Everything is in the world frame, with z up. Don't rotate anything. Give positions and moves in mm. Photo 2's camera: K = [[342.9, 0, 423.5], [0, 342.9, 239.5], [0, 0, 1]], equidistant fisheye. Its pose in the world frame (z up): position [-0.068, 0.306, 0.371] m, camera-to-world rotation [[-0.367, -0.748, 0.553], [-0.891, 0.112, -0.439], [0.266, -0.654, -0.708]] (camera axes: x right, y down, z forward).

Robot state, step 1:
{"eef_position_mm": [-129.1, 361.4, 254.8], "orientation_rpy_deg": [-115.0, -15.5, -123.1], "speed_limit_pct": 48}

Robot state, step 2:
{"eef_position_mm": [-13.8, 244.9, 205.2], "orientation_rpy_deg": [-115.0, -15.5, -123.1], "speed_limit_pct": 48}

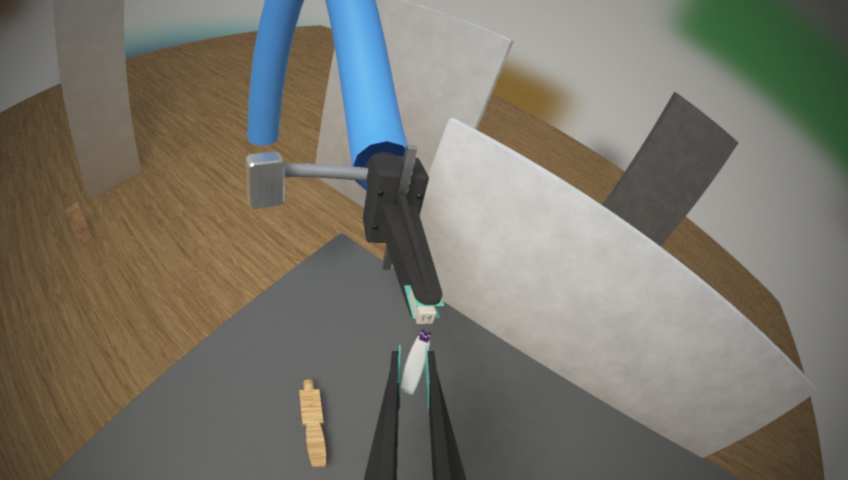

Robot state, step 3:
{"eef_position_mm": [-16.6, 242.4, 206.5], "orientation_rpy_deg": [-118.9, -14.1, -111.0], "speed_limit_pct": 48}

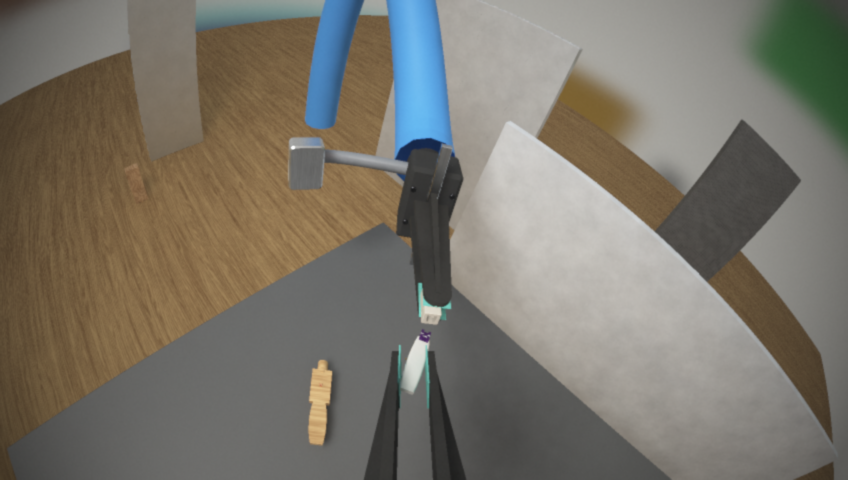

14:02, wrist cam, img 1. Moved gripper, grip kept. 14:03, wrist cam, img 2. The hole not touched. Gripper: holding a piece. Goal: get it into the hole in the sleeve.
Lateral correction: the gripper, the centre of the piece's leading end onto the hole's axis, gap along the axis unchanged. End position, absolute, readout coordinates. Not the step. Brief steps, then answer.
Now at [-16.6, 242.4, 206.5]
Move by [-2.1, -4.1, -1.8]
x: -16.6 - 2.1 = -18.7
y: 242.4 - 4.1 = 238.3
z: 206.5 - 1.8 = 204.7
Answer: [-18.7, 238.3, 204.7]
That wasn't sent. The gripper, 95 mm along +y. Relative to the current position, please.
[0.0, 95.0, 0.0]
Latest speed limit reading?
48%
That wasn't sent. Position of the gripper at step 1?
[-129.1, 361.4, 254.8]
